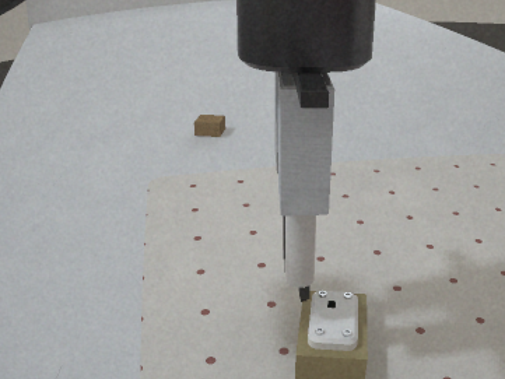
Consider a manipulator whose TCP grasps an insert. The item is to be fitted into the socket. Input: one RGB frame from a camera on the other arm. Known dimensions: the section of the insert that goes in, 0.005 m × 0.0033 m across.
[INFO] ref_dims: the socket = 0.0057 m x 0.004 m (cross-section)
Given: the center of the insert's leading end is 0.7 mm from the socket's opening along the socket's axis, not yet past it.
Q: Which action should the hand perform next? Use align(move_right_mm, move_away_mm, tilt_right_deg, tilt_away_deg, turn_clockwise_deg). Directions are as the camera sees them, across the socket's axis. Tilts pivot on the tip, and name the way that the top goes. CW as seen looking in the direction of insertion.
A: align(14.6, -2.6, 0, 0, 9)
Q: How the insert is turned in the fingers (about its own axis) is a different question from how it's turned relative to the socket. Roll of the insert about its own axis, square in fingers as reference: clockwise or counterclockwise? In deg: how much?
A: Hard to tell from this view: probably between 43.0° clockwise and 9.0° counterclockwise. A closer look or another angle would help.
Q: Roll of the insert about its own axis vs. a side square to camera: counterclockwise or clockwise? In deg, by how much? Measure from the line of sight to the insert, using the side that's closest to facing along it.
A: Hard to tell from this view: somewhere between 37.0° clockwise and 15.0° counterclockwise. A closer look or another angle would help.
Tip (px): (303, 298)
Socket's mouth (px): (331, 304)
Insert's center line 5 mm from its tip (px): (303, 291)
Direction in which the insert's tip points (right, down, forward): [-0.04, 0.82, 0.57]
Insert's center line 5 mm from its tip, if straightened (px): (303, 291)
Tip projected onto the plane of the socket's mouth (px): (303, 299)
